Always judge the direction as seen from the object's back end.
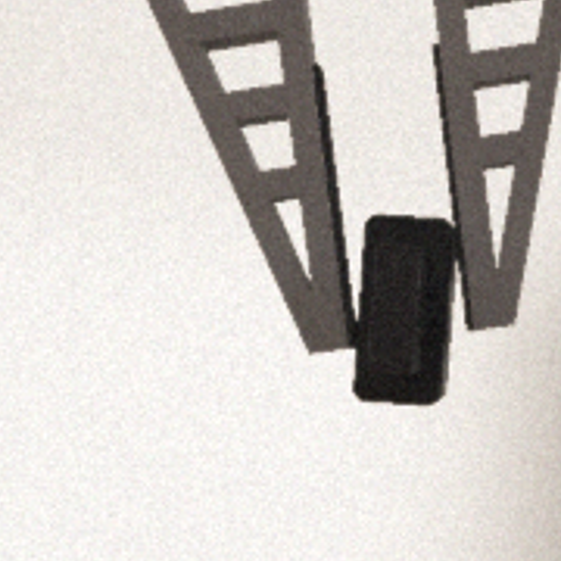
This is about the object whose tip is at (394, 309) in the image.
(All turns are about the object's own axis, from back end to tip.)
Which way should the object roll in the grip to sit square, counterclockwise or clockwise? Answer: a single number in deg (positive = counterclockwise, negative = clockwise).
-12
